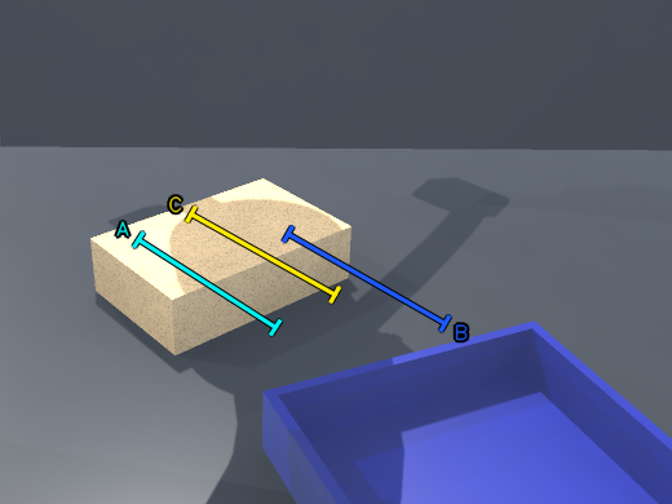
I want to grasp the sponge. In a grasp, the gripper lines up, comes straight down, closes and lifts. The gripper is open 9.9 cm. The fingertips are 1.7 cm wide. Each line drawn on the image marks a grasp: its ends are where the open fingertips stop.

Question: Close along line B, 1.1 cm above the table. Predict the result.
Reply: A finger hits the sponge on the way in.
